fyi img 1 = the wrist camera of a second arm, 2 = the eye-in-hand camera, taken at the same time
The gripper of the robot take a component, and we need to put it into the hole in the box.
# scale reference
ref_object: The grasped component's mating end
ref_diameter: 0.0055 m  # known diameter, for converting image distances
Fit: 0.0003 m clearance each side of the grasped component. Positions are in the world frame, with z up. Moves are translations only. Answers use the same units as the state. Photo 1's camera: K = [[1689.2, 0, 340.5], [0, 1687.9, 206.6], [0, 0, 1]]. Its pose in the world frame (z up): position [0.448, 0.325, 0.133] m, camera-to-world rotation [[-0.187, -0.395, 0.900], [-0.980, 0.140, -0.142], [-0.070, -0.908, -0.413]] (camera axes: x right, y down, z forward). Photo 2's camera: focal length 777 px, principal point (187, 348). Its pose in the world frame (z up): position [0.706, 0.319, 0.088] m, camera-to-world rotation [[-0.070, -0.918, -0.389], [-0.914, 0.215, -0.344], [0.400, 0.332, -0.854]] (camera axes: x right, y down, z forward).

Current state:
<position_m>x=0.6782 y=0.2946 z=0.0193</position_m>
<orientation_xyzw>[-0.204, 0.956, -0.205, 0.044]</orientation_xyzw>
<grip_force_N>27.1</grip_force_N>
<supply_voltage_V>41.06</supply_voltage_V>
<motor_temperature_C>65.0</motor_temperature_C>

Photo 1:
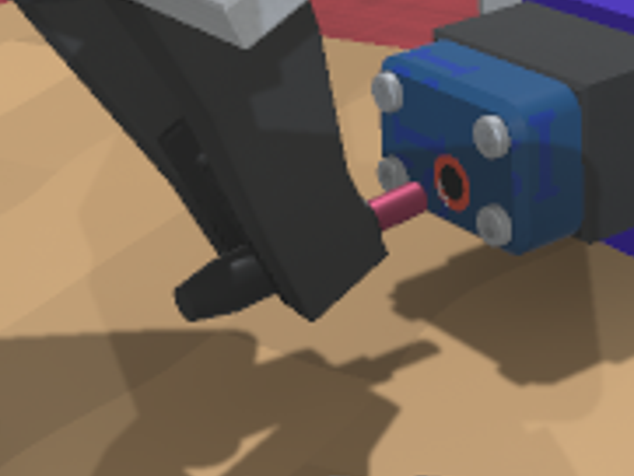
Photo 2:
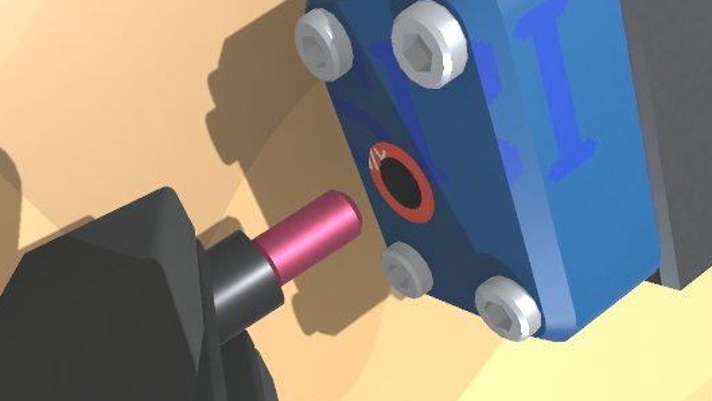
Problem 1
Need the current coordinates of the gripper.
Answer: x=0.6782 y=0.2946 z=0.0193

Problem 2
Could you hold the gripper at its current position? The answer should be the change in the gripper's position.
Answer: x=0.0000 y=0.0000 z=0.0000

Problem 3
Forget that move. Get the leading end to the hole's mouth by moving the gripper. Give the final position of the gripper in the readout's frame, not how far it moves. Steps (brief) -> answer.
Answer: Now at x=0.6782 y=0.2946 z=0.0193
Move by x=0.0019 y=-0.0056 z=0.0005
x: 0.6782 + 0.0019 = 0.6801
y: 0.2946 - 0.0056 = 0.2890
z: 0.0193 + 0.0005 = 0.0198
Answer: x=0.6801 y=0.2890 z=0.0198
